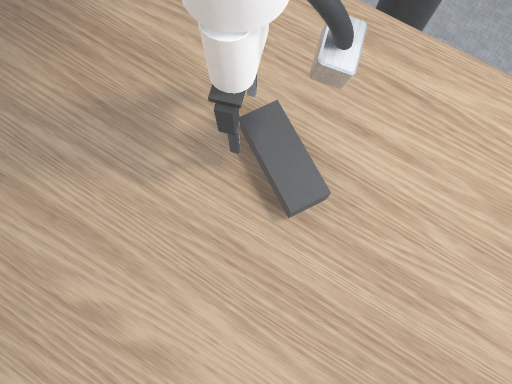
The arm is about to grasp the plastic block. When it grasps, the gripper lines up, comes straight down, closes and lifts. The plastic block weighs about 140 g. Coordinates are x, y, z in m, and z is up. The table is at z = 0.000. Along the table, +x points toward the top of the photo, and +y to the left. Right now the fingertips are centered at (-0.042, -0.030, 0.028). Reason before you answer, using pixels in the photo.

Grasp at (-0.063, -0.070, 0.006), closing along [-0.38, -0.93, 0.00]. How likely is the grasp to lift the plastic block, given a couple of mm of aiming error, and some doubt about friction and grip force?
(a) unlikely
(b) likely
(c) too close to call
Open fingertips: (254, 138) and (306, 158)
Their height above the table: 0.006 m
Way in: a finger hits the plastic block at (252, 132).
Answer: a
